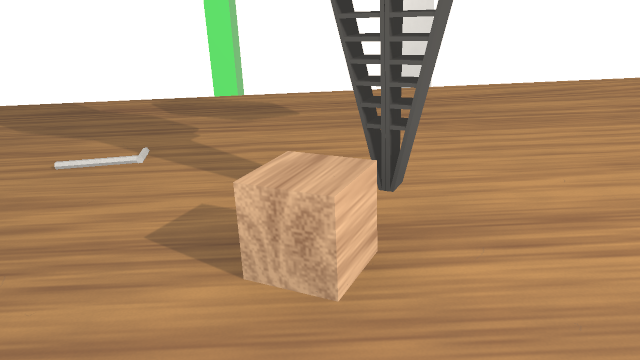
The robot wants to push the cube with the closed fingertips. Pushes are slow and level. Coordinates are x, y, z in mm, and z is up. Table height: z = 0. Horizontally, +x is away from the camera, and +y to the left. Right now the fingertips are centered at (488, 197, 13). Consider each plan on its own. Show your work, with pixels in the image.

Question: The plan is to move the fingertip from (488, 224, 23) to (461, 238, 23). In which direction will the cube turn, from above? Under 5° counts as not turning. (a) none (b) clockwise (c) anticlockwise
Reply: Center of mass: (310, 219)
Path: (321, 164) to (279, 191)
Looking along the push, its line passes 14 mm right of the center of mass.
Pushing on the right turns it counterclockwise.
Answer: c

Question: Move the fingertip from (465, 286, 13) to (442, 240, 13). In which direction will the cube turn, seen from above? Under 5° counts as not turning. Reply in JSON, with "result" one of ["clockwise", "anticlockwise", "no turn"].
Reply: Center of mass: (310, 219)
Path: (148, 219) to (272, 243)
Looking along the push, its line passes 13 mm right of the center of mass.
Pushing on the right turns it counterclockwise.
Answer: {"result": "anticlockwise"}

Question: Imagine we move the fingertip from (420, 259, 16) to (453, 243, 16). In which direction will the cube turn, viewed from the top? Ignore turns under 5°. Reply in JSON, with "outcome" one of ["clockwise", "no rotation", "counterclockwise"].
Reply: Center of mass: (310, 219)
Path: (193, 274) to (266, 220)
Looking along the push, its line passes 15 mm left of the center of mass.
Pushing on the left turns it clockwise.
Answer: {"outcome": "clockwise"}

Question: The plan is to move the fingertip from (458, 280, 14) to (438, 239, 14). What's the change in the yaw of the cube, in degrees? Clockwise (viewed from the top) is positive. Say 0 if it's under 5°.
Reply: Center of mass: (310, 219)
Path: (158, 222) to (273, 245)
Looking along the push, its line passes 16 mm right of the center of mass.
Pushing on the right turns it counterclockwise.
Answer: -31
